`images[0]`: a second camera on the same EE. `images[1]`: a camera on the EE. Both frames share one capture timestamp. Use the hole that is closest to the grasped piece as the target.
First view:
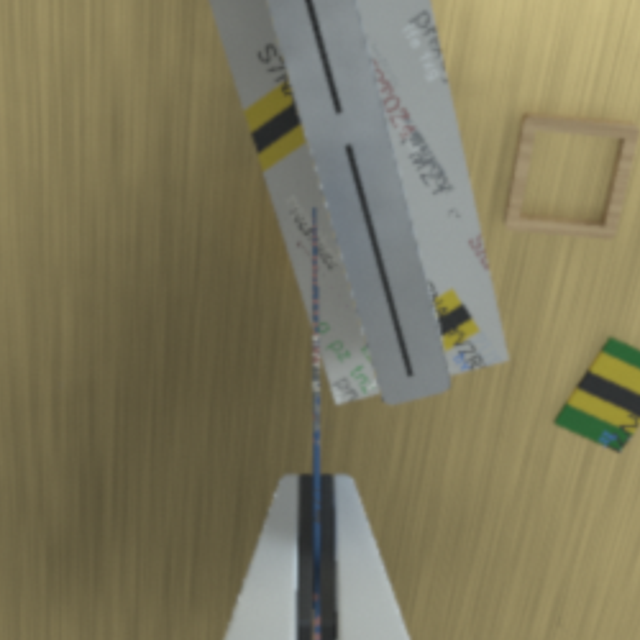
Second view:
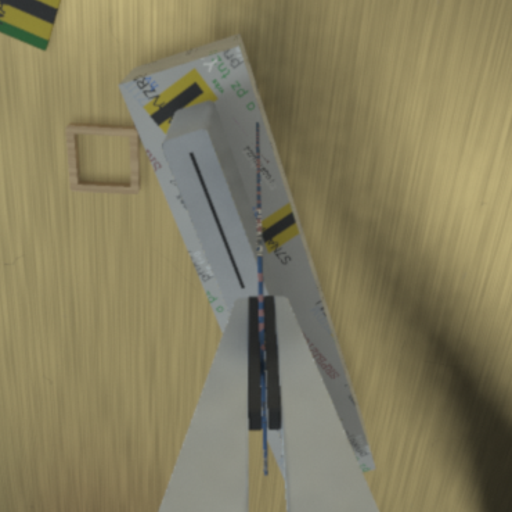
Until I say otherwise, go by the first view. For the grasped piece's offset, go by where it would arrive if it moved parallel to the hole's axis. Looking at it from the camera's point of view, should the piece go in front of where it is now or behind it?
front
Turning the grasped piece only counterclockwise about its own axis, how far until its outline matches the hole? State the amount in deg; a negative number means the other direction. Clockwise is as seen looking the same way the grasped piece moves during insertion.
16
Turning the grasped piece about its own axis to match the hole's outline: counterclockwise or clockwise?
Counterclockwise
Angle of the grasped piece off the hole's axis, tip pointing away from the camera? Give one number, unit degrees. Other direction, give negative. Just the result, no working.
1
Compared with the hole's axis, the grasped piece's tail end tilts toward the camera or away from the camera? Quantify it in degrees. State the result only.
1° toward
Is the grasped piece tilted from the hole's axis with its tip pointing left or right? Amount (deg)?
1° left
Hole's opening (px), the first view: (381, 267)
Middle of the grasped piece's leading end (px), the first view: (314, 331)
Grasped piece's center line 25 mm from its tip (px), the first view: (314, 381)
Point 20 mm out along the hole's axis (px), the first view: (385, 302)
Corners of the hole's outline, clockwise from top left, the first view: (345, 149), (352, 147), (412, 372), (406, 373)
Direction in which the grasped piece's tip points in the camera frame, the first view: [-0.01, -0.52, 0.86]
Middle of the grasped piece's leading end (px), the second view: (259, 202)
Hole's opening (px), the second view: (218, 224)
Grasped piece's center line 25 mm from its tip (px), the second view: (260, 236)
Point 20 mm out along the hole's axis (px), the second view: (216, 251)
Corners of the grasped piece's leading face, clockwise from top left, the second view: (256, 126), (259, 126), (263, 270), (260, 270)
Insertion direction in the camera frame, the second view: [-0.06, -0.42, 0.91]
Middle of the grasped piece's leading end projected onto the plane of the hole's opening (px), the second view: (259, 192)
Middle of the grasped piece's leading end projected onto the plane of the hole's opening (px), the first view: (314, 315)
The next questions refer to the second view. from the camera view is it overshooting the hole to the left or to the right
to the right
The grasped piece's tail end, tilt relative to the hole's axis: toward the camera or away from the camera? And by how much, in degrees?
1° away
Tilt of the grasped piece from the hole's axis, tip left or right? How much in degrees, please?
1° right
